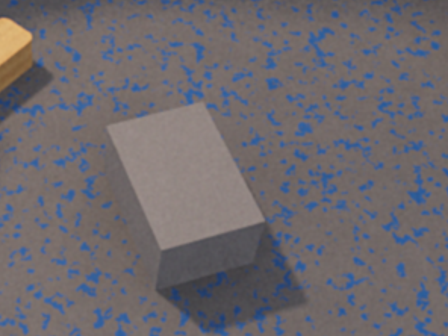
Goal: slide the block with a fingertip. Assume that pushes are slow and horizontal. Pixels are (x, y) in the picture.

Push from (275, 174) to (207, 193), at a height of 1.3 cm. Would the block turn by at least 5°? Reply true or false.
false
